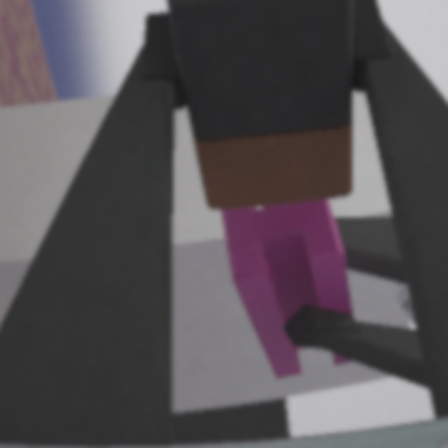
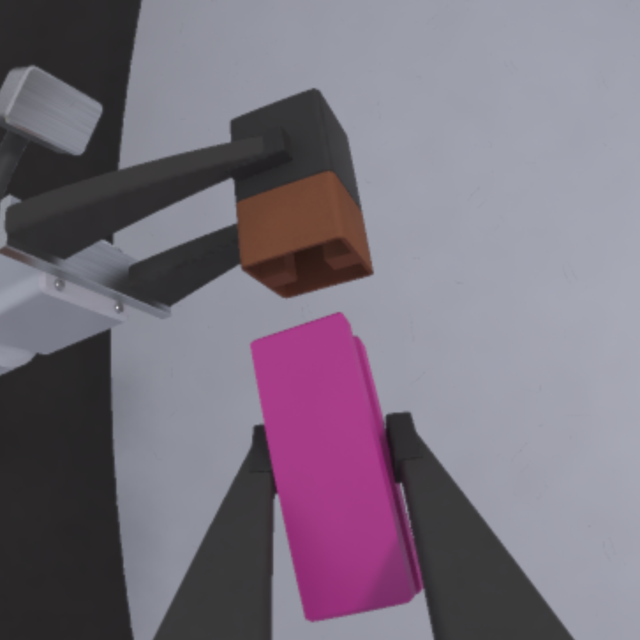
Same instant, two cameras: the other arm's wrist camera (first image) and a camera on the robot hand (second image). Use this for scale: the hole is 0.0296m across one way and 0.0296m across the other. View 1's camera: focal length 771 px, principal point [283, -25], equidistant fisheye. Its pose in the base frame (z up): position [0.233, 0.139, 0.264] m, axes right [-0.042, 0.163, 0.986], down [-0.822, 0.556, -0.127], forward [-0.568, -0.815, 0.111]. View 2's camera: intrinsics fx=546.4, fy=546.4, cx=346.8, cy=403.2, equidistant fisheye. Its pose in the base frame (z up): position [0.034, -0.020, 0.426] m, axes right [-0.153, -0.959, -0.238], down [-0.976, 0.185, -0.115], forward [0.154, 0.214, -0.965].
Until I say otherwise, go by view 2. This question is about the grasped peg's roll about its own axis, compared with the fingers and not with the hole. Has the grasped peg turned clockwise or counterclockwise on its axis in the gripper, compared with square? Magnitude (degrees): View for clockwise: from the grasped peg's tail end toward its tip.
Counterclockwise, 14.9 degrees
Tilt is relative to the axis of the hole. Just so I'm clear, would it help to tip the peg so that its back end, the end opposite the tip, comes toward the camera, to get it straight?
No
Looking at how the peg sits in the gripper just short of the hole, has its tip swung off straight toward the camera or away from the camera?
Its tip has swung 6.7° away from the camera.
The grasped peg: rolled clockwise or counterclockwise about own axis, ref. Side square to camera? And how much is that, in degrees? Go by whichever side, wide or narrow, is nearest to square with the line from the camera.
Counterclockwise, 13.4 degrees
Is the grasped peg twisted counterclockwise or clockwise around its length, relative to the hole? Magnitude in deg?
Clockwise, 5.1 degrees
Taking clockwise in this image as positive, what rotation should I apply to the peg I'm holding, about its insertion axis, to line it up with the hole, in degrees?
-5.1°
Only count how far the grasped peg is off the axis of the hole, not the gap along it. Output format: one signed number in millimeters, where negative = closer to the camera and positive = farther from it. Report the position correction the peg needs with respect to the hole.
-2
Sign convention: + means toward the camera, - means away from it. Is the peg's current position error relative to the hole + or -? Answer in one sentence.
The error is -.
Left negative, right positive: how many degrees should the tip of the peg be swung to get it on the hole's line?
4.1°
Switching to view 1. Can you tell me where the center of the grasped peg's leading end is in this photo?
[277, 219]
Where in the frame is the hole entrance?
[274, 150]
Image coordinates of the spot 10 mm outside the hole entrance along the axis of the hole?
[277, 177]
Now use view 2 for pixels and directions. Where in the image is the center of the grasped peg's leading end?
[309, 340]
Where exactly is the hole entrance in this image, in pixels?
[310, 270]
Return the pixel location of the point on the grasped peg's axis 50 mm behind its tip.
[346, 506]
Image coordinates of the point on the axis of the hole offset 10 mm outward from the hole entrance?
[314, 300]
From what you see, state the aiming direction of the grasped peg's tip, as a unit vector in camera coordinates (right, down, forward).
[-0.22, -0.93, 0.28]
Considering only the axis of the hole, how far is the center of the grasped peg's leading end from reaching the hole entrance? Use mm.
22 mm
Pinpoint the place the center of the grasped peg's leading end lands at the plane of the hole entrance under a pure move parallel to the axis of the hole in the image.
[300, 275]
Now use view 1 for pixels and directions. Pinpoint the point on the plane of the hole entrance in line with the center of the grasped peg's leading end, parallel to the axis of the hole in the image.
[271, 162]
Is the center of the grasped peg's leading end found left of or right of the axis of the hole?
Left
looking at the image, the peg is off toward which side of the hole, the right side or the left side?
the left side
